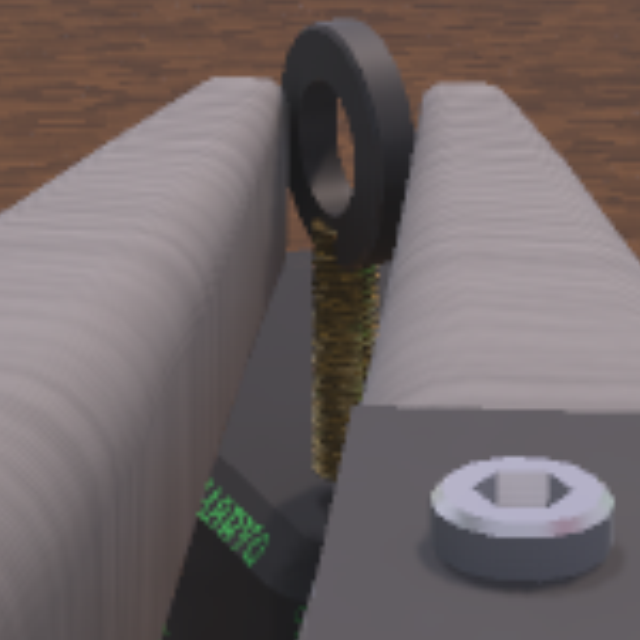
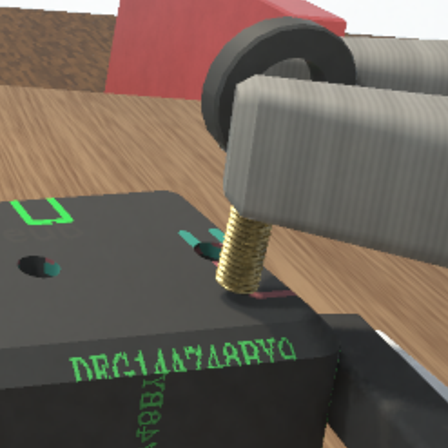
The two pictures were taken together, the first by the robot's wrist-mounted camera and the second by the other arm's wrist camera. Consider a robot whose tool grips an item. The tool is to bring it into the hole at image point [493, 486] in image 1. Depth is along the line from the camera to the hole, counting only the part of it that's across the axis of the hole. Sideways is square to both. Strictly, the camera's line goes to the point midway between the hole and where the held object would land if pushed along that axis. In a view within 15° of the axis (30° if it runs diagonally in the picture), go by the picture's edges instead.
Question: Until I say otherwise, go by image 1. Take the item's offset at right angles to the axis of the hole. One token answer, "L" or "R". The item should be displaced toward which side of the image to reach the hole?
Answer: R

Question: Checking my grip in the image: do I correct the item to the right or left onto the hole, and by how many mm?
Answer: Right, 8.9 mm

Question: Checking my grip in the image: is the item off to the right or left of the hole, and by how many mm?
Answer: Left, 8.9 mm

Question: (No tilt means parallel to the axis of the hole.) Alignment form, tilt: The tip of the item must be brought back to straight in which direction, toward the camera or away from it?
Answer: The tip must be brought back 4° toward the camera.

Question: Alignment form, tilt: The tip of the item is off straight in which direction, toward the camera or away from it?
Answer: The tip is off straight by 4° away from the camera.

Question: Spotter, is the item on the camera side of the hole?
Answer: Yes

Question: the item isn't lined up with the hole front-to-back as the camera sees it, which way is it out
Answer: forward, toward the camera

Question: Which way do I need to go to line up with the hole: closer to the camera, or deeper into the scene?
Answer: Deeper into the scene.
